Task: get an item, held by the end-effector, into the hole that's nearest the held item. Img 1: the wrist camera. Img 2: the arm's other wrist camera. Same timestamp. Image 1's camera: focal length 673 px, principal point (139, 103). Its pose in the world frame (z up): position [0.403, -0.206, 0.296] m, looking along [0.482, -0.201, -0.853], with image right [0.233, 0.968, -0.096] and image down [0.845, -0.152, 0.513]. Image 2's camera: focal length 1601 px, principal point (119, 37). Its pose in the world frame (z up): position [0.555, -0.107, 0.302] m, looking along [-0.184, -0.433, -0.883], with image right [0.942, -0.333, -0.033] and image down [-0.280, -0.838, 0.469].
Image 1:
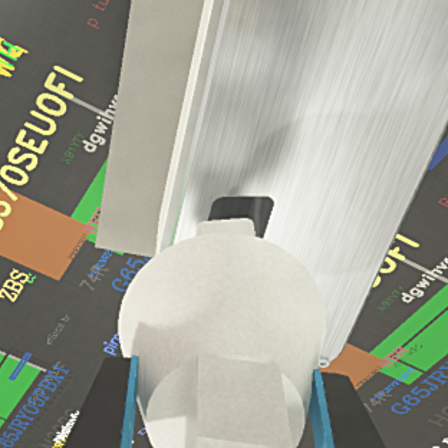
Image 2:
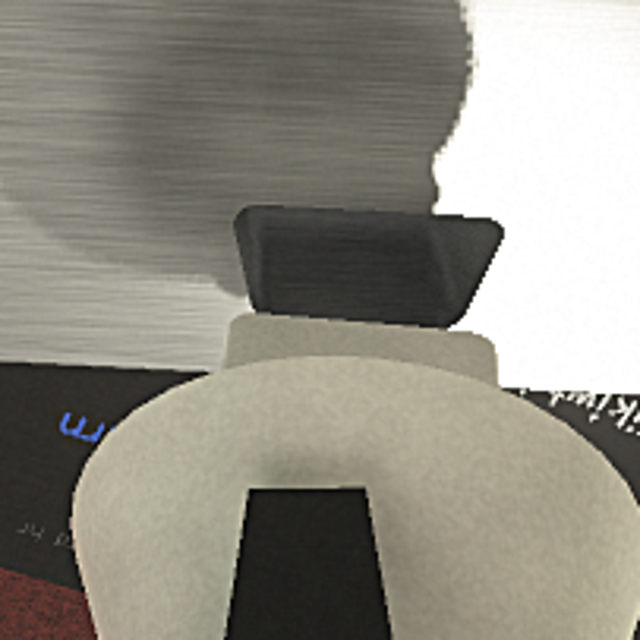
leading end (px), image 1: (217, 258)
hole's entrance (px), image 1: (234, 234)
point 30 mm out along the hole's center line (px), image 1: (237, 312)
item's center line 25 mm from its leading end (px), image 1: (220, 321)
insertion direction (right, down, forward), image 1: [0.10, -0.51, 0.85]
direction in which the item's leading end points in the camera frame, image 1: [0.08, -0.42, 0.91]
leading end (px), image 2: (357, 372)
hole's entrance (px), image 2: (363, 270)
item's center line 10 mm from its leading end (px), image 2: (356, 430)
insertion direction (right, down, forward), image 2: [0.03, -0.47, 0.88]
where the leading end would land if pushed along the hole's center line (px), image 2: (347, 305)
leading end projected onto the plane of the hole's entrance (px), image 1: (217, 227)

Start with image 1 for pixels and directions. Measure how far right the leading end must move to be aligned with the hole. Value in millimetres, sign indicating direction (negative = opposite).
5.0

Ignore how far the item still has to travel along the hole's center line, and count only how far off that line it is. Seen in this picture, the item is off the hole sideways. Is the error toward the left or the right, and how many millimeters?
Toward the left, 5.0 mm

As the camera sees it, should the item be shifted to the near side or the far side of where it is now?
the far side

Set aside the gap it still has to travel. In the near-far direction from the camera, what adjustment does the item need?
Move it farther from the camera.

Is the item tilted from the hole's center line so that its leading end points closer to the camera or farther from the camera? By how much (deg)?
6 degrees farther

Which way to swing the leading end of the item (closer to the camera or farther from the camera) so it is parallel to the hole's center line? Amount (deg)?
6 degrees closer

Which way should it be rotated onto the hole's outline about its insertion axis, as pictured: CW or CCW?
CW

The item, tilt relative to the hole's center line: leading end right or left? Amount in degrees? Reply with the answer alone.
1 degree left

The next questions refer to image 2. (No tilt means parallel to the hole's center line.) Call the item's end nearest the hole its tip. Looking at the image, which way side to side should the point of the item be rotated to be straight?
Left

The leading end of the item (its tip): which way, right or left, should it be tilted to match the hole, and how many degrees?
Left, 6°
